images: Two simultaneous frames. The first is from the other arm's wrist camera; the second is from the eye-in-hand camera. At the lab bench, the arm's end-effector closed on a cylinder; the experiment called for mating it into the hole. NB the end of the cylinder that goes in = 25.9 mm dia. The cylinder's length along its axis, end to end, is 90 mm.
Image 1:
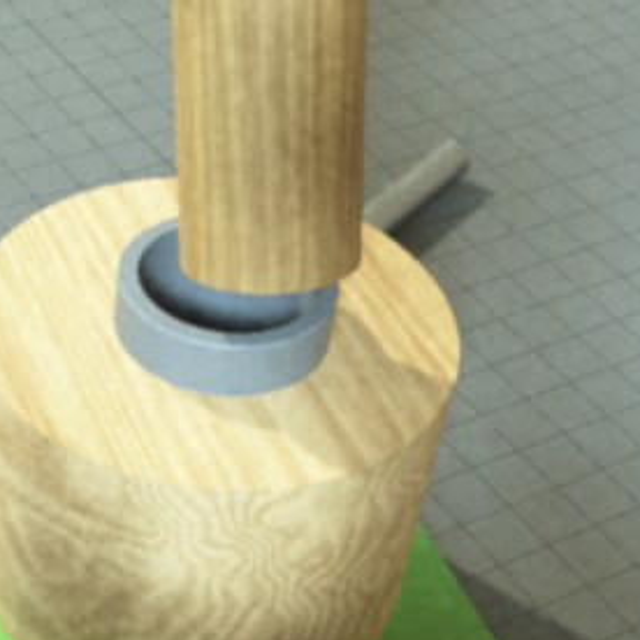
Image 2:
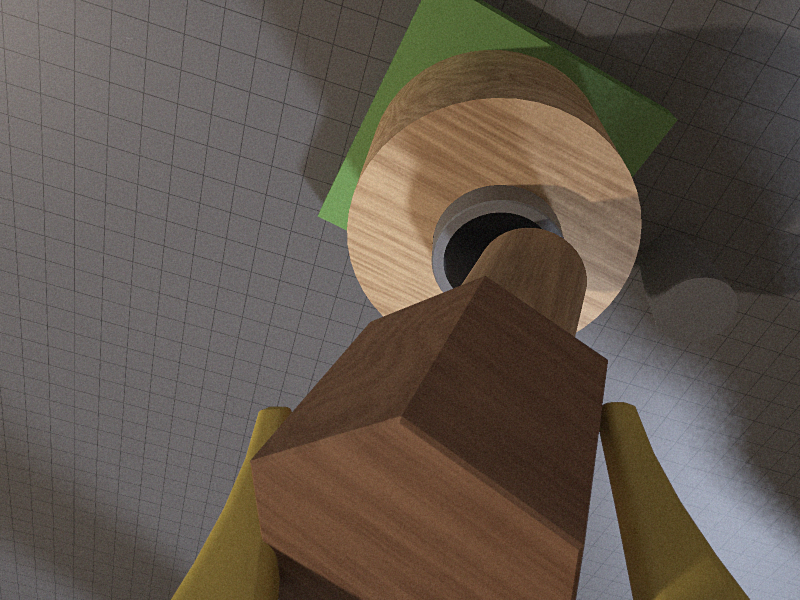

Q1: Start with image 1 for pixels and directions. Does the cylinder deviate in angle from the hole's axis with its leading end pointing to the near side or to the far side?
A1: Near side
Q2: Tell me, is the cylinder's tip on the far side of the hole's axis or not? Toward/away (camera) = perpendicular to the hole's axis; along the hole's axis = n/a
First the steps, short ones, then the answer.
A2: Image 1: leading end at [270, 259], hole at [228, 275]
Image 2: leading end at [530, 279], hole at [498, 262]
Let g be the gap along the axis, d the offset away from image 1's camera, and s the offset to the right in image 1
s ≈ 5.7 mm
In image 1 it looks 2.9 mm out along the axis: 0.8 g + 0.59 d - 0.01 s = 2.9
In image 2 it looks 4.8 mm out along the axis: 0.5 g - 0.78 d - 0.38 s = 4.8
Solving: g = 7.0 mm, d = -4.5 mm
Final answer: No
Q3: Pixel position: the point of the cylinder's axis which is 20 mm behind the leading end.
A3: [269, 121]
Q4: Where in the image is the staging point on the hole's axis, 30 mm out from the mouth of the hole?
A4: [252, 96]
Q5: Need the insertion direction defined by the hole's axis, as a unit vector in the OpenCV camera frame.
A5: [-0.06, 0.69, 0.72]
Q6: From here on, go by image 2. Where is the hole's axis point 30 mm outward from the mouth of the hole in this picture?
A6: [505, 335]
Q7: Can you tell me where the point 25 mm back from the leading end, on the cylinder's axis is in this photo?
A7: [509, 327]
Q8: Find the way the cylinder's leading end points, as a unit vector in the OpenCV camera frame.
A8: [0.34, -0.41, 0.84]
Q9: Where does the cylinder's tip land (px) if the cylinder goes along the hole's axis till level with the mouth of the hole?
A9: [527, 264]
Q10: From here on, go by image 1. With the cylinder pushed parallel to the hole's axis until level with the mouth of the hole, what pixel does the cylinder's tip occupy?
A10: [264, 299]
